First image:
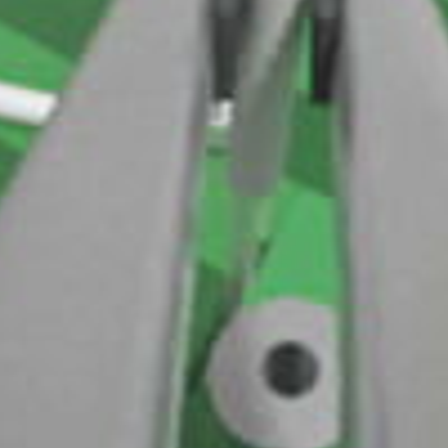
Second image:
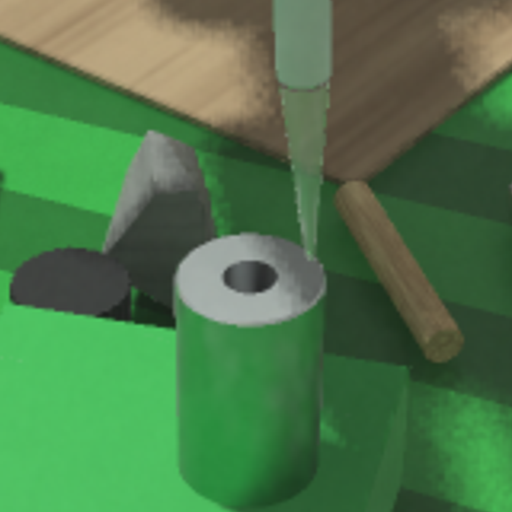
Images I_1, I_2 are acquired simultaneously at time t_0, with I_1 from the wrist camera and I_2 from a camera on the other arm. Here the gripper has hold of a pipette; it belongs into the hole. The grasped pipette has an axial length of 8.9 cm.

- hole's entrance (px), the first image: (289, 369)
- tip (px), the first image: (231, 325)
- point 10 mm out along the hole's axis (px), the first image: (294, 319)
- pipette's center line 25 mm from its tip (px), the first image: (249, 195)
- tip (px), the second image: (309, 257)
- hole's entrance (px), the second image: (250, 276)
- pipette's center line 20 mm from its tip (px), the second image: (305, 133)
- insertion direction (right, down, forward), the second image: [0.04, 0.73, 0.68]
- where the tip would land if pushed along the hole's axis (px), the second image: (309, 283)
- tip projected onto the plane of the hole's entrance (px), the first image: (230, 347)
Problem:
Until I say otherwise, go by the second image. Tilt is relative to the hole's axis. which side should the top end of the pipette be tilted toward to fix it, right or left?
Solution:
right
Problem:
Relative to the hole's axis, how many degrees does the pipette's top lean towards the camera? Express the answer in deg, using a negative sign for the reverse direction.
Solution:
0
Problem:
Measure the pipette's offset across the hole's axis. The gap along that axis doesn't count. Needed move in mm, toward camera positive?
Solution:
-1.4 mm
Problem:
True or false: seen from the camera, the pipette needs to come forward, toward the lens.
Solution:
False
